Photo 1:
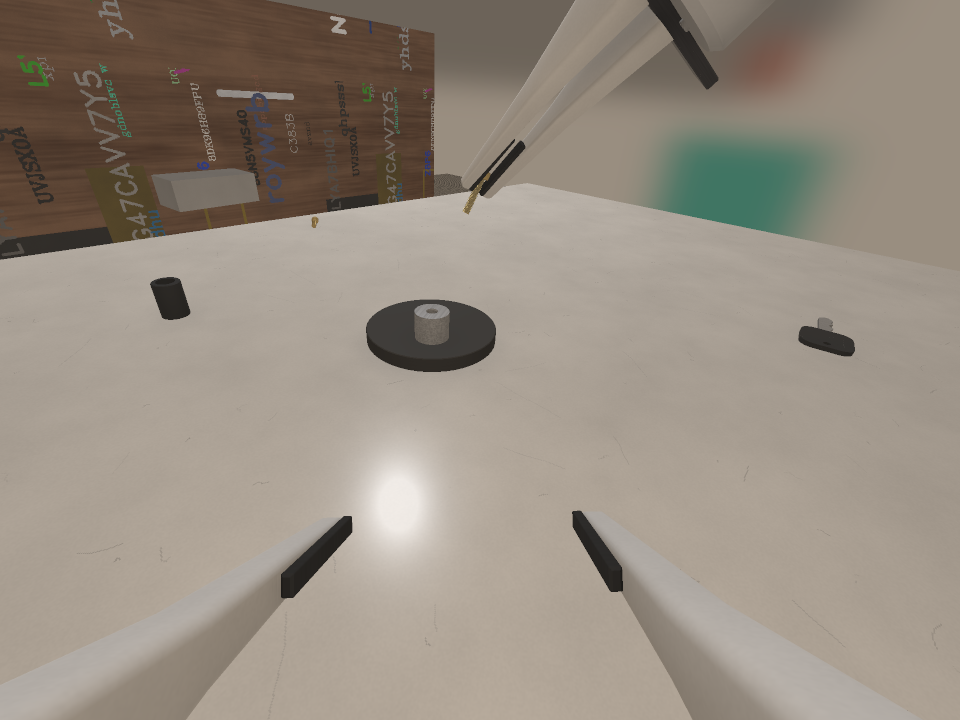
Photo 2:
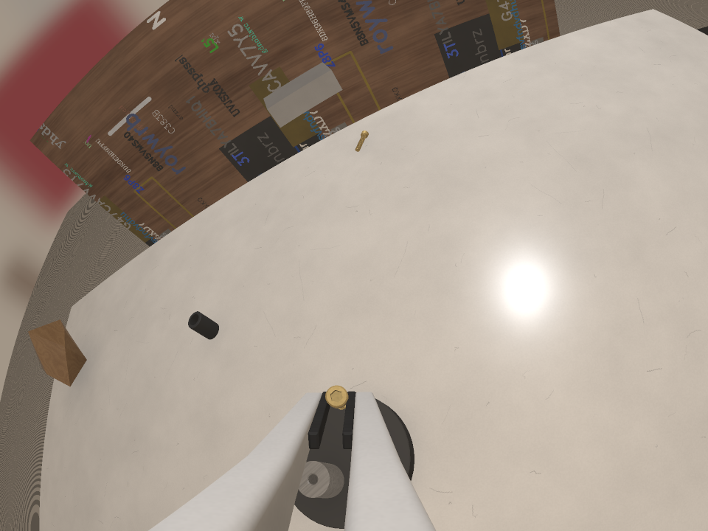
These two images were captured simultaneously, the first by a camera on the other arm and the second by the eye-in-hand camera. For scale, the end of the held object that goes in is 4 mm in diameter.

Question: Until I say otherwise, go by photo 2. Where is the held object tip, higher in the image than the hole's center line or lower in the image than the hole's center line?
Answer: Higher

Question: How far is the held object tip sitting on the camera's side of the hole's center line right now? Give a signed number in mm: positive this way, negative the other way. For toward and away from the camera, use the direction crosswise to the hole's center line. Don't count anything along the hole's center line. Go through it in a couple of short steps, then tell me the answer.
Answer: Photo 2: tip at x=341, y=404, hole at x=312, y=479
Photo 1: tip at x=465, y=212, hole at x=432, y=311
Let g be the gap along the axis, d the offset away from photo 2's camera, and s the offset downward in photo 2
s ≈ -31.4 mm
In photo 2 it looks -7.1 mm out along the axis: 0.51 g + 0.85 d + 0.15 s = -7.1
In photo 1 it looks 51.4 mm out along the axis: 0.9 g - 0.11 d - 0.41 s = 51.4
Solving: g = 39.6 mm, d = -26.5 mm
Final answer: 26.5

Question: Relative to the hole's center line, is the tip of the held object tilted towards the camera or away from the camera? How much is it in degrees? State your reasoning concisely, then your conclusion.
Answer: Tip at x=341, y=404
20 mm back along its center line: x=337, y=397
If it were straight, that would be at x=310, y=388
The difference has a component of 24.7 px towards the camera
At about 3.02 px/mm, that's 24.7 / 3.02 = 8.2 mm
Its tail end leans asin(8.2 / 20) = 24° that way, so its tip points away from the camera
Final answer: 24° away

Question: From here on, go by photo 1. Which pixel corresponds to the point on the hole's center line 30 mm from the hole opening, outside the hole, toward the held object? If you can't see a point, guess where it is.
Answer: x=432, y=251

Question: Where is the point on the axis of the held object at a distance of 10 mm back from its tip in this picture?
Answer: x=474, y=194

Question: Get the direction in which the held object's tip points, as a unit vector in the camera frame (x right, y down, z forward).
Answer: [-0.46, 0.81, 0.38]

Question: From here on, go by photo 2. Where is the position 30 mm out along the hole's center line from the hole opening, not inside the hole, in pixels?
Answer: x=271, y=474

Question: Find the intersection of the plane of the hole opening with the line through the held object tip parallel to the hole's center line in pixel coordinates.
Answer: x=383, y=423

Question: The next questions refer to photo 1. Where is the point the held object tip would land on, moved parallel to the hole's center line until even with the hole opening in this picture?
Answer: x=462, y=283
